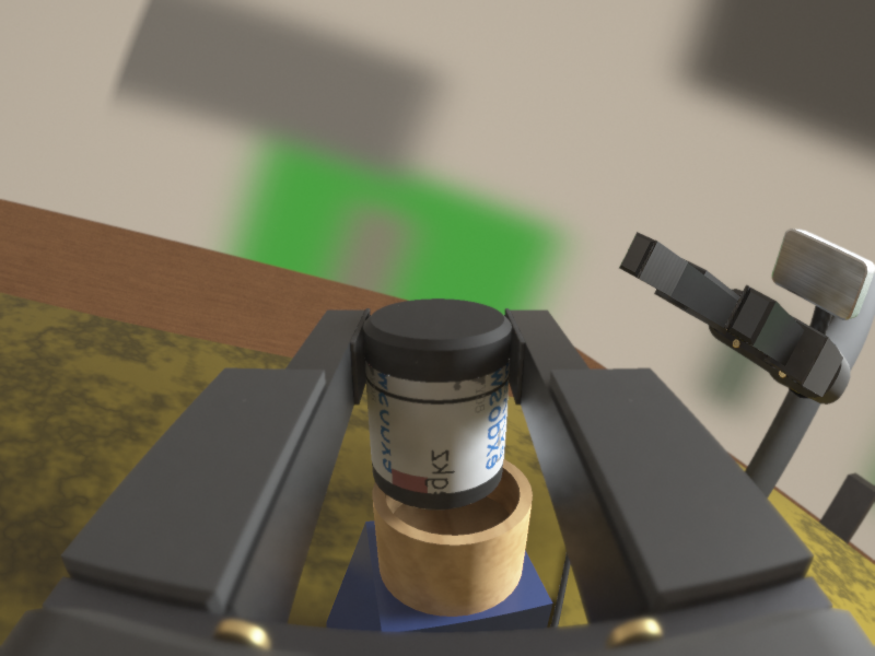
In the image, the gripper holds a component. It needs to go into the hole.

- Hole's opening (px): (452, 490)
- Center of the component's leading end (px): (437, 473)
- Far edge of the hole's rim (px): (451, 453)
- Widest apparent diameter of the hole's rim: 135 px
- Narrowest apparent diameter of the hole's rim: 81 px
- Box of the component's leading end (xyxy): [379, 443, 494, 510]
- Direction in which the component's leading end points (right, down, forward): [0.00, 0.95, 0.32]
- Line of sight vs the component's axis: 54°
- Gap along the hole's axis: 0.22 cm
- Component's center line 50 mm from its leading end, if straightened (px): (437, 318)
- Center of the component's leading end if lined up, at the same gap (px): (452, 484)
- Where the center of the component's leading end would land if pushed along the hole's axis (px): (437, 479)
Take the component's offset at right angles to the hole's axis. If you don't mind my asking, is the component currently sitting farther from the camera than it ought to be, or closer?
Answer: farther
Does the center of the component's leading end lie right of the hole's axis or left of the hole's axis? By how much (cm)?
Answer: Left, 0.46 cm
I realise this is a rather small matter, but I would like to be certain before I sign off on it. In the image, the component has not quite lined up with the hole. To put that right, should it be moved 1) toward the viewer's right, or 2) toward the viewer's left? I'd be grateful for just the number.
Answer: 1
